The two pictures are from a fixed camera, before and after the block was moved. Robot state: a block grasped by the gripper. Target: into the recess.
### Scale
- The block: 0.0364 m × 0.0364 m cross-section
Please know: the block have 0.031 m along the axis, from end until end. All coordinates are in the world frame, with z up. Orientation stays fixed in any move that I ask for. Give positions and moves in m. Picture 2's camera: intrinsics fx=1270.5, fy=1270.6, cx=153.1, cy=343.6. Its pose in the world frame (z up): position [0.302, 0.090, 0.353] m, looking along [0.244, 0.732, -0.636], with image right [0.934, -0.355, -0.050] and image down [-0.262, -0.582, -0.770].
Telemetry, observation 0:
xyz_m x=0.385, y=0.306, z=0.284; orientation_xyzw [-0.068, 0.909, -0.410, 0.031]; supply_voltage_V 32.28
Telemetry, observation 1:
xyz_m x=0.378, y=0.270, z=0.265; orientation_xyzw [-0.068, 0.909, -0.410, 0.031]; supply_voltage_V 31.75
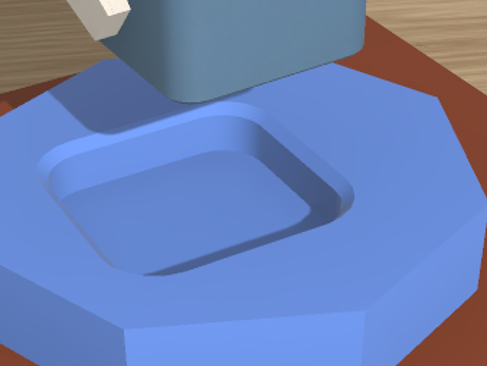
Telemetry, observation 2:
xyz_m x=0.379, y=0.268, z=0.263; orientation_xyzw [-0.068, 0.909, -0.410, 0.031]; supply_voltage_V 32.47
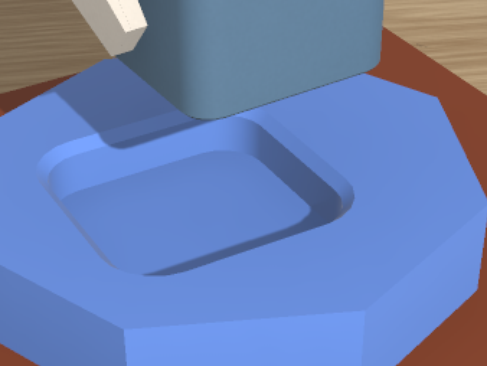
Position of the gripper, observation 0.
x=0.385, y=0.306, z=0.284
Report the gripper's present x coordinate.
0.379 m
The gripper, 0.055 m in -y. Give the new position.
x=0.379, y=0.213, z=0.263
